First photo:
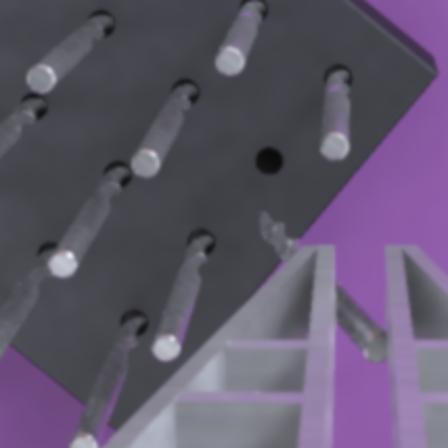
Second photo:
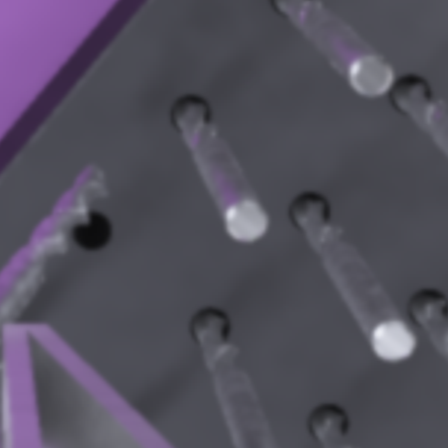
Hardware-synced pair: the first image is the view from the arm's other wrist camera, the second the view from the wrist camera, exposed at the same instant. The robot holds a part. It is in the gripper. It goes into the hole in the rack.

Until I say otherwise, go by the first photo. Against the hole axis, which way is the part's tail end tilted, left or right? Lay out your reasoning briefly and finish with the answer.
Leading end at [266, 222]
30 mm back along its center line: [328, 291]
If it were straight, that would be at [249, 306]
The difference has a component of 74.4 px right
At about 8.97 px/mm, that's 74.4 / 8.97 = 8.3 mm
Its tail end leans asin(8.3 / 30) = 16° that way, so its leading end points left
Answer: Right
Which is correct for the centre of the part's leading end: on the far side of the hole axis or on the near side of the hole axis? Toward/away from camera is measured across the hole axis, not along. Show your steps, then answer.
The first photo: leading end at [266, 222], hole at [269, 161]
The second photo: leading end at [97, 179], hole at [92, 230]
Let g be the gap along the axis, d the offset away from the first photo's camera, and s the offset to the right in the first photo
s ≈ 1.3 mm
In the first photo it looks 7.9 mm out along the axis: 0.27 g + 0.96 d - 0.01 s = 7.9
In the second photo it looks -4.4 mm out along the axis: 0.29 g - 0.86 d - 0.41 s = -4.4
Solving: g = 6.1 mm, d = 6.5 mm
Answer: Far side
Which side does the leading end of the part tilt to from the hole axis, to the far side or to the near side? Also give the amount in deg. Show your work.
Leading end at [266, 222]
30 mm back along its center line: [328, 291]
If it were straight, that would be at [249, 306]
The difference has a component of 27.5 px to the near side
At about 8.75 px/mm, that's 27.5 / 8.75 = 3.1 mm
Its tail end leans asin(3.1 / 30) = 6° that way, so its leading end points to the far side
Answer: Far side, 6 degrees
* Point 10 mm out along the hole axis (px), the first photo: [264, 181]
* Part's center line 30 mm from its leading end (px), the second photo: [12, 290]
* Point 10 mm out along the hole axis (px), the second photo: [99, 262]
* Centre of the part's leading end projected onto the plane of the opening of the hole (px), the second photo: [93, 163]
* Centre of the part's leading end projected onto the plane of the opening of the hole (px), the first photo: [269, 208]
